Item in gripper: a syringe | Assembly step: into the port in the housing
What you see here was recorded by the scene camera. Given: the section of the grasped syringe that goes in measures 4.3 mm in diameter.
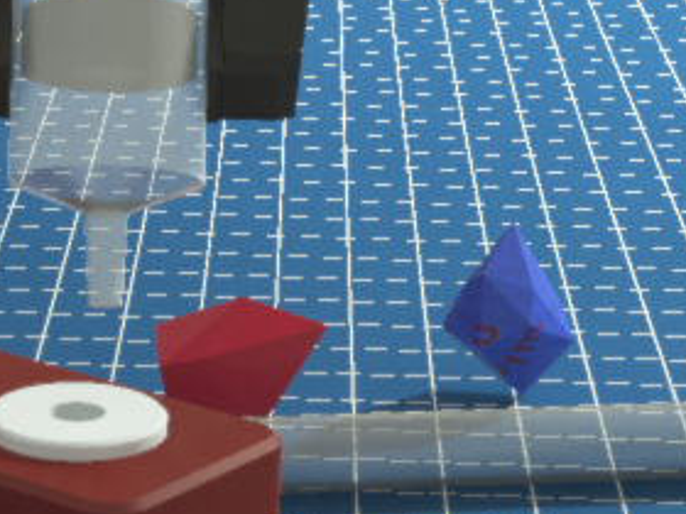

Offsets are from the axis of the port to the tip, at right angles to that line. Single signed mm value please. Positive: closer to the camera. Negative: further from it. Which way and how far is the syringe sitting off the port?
-1.8

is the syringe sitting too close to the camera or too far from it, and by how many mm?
too far from the camera, 1.8 mm

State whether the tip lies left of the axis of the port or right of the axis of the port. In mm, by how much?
right, 2.6 mm

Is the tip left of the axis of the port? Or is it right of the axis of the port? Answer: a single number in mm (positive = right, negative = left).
2.6

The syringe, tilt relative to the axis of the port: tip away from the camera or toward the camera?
toward

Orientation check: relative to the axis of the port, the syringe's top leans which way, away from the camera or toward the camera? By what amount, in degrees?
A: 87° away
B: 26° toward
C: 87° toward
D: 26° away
D
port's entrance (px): (76, 411)
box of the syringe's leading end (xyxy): [87, 302, 122, 307]
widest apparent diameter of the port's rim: 59 px
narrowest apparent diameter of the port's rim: 20 px
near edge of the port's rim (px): (76, 421)
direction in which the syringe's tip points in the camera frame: [-0.02, 1.00, -0.07]
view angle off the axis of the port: 70°
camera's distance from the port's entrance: 28.6 cm
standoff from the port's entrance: 10.6 mm
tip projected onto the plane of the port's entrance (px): (103, 405)
